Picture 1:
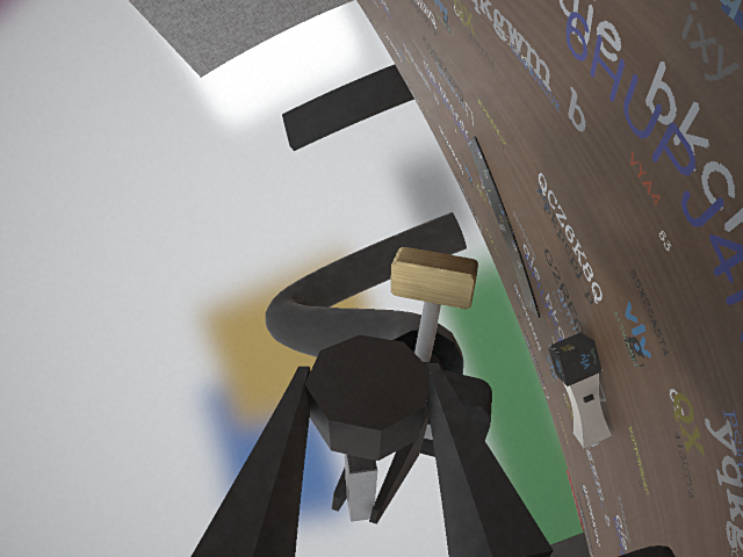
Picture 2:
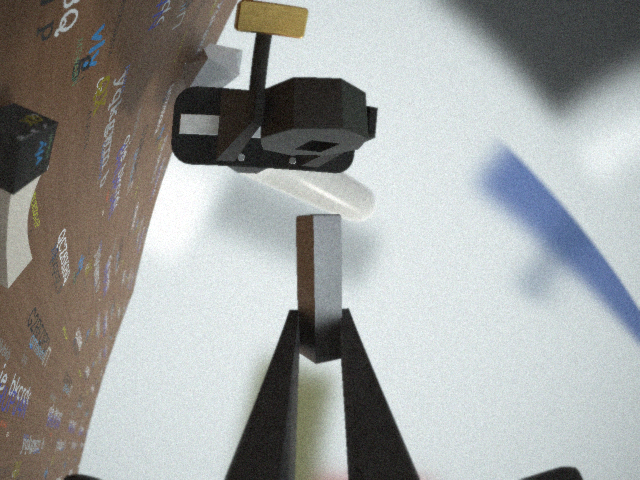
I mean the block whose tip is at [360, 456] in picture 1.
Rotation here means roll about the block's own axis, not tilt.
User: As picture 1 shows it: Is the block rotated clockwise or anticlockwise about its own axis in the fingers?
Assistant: anticlockwise
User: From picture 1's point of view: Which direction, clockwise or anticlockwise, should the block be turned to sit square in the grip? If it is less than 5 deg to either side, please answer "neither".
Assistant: clockwise
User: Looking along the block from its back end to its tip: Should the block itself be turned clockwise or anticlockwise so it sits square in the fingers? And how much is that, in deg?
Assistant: 29 deg anticlockwise
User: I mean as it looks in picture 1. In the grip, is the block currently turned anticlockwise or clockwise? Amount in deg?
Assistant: 29 deg anticlockwise
